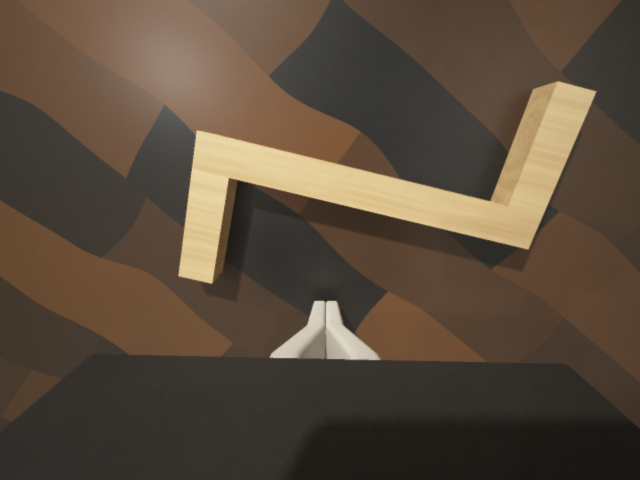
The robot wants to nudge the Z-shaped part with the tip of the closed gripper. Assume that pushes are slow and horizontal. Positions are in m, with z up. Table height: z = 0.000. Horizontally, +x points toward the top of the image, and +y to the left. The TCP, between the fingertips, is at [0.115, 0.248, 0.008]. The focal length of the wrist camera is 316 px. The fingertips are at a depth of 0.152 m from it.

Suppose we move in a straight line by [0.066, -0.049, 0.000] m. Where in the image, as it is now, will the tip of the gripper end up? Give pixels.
[442, 177]

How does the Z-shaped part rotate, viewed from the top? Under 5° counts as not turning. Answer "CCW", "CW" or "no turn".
CCW
